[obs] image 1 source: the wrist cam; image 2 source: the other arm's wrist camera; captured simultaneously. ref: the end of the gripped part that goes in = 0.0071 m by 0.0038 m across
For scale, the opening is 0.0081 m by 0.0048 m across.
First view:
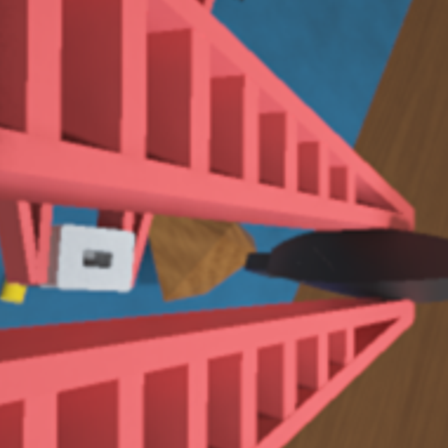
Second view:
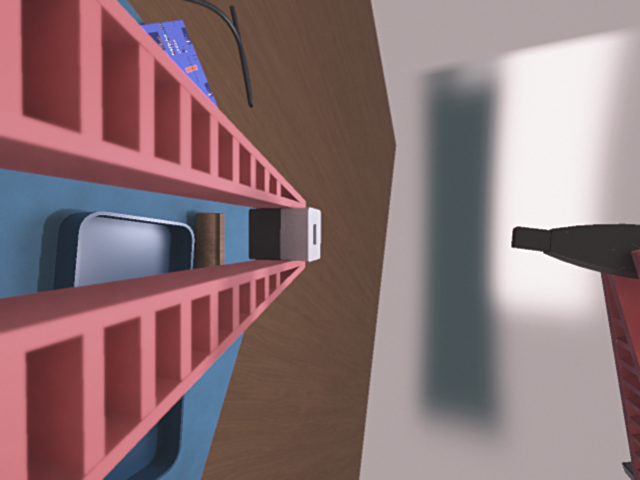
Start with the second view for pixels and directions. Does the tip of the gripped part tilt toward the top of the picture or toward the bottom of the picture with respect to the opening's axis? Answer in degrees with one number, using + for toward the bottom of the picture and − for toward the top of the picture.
-7

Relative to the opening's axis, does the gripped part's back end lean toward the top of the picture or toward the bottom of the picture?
Down

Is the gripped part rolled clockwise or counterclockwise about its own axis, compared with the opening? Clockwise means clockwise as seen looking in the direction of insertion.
Clockwise

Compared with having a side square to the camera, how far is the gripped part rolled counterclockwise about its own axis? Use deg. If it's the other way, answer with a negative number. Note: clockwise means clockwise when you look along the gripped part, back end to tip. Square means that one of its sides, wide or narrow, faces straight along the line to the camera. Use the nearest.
-13

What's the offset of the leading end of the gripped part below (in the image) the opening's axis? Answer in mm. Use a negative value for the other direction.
0

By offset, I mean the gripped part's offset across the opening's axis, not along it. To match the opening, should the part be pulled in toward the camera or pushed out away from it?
Pulled in

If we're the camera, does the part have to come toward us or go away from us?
toward us

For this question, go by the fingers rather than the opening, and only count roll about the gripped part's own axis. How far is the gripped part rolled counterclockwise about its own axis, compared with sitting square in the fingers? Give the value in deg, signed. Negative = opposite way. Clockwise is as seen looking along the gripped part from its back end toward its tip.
-15

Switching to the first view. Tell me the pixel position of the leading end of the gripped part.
(259, 265)

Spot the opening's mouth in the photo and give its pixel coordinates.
(97, 259)

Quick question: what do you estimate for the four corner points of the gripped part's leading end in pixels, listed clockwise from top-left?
(246, 252), (275, 261), (271, 278), (242, 270)

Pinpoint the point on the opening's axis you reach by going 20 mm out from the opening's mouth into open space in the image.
(137, 259)

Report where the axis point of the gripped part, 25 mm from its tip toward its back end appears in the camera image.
(331, 265)

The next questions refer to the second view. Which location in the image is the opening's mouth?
(314, 234)

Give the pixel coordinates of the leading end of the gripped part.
(513, 236)

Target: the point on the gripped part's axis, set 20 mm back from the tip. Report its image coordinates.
(585, 245)

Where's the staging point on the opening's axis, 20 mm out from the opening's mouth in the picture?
(367, 234)

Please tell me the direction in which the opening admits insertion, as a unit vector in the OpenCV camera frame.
[-0.97, -0.01, 0.26]

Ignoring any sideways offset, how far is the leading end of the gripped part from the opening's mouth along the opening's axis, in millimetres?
68 mm

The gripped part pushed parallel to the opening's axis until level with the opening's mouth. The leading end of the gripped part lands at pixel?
(315, 235)

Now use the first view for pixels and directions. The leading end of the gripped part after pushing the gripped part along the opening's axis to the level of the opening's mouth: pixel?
(96, 263)
